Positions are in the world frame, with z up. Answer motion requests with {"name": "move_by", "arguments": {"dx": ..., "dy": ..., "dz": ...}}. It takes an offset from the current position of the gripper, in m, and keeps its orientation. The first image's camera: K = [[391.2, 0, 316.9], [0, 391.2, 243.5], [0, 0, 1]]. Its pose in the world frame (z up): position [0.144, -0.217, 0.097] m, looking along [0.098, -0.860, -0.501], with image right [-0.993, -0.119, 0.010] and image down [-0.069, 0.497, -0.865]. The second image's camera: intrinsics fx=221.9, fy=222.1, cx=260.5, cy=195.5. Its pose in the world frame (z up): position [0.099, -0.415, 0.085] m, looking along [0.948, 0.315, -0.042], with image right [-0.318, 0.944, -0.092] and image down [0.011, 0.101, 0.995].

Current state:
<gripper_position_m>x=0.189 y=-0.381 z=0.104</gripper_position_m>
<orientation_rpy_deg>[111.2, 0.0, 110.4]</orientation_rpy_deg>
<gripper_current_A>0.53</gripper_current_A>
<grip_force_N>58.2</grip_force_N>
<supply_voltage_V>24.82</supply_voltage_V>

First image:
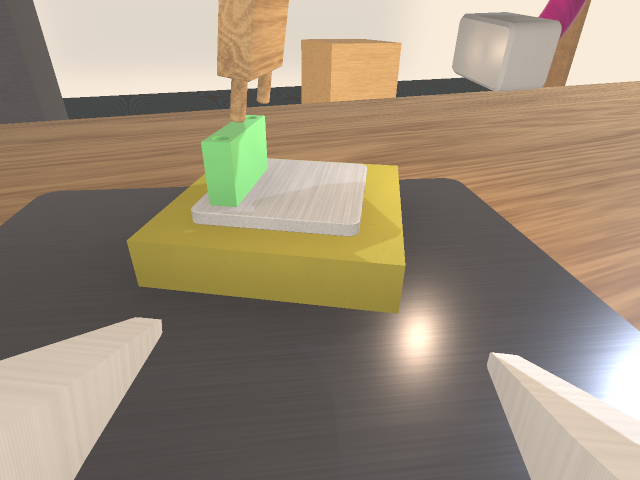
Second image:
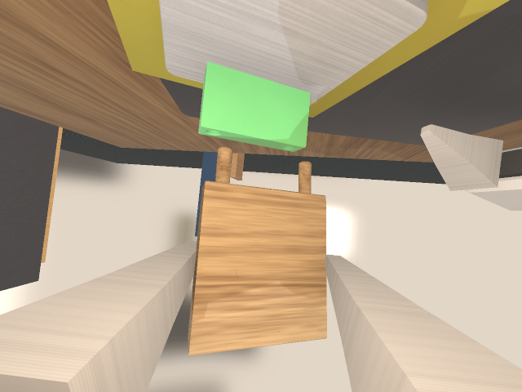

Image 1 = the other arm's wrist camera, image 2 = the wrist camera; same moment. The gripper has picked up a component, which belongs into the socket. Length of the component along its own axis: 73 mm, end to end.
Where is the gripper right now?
x=0.189 y=-0.381 z=0.104
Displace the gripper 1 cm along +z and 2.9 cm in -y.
{"name": "move_by", "arguments": {"dx": 0.000, "dy": -0.029, "dz": 0.010}}
